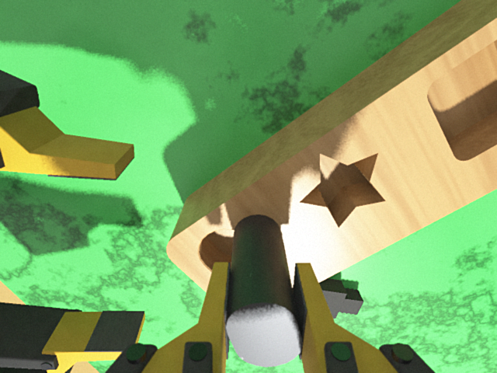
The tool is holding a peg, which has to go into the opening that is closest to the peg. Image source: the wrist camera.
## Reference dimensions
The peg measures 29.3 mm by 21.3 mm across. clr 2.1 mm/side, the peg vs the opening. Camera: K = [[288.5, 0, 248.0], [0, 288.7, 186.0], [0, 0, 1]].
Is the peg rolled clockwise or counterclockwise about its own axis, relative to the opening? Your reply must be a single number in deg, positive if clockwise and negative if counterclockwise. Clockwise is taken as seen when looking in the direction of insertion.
21

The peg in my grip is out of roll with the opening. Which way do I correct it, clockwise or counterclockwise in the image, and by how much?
Counterclockwise, by 21°.

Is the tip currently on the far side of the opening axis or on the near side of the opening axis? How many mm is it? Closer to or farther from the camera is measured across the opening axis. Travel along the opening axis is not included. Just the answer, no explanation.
Near side, 10.8 mm

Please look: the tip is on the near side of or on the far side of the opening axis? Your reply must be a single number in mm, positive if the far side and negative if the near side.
-10.8

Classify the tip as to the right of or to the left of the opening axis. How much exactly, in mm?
Right, 13.1 mm

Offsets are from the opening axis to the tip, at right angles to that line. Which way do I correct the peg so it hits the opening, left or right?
left

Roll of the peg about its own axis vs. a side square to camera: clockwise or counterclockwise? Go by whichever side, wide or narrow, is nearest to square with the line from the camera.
Counterclockwise

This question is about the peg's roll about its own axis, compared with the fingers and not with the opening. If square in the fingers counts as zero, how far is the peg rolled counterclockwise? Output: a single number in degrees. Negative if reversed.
16

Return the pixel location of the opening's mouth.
(231, 257)

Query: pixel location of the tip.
(259, 241)

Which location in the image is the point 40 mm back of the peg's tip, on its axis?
(263, 315)

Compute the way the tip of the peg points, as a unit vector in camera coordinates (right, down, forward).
[0.00, -0.43, 0.90]

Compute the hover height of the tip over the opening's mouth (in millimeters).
1.4 mm

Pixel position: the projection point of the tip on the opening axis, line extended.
(230, 259)

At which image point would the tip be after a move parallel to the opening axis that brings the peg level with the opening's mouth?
(259, 239)
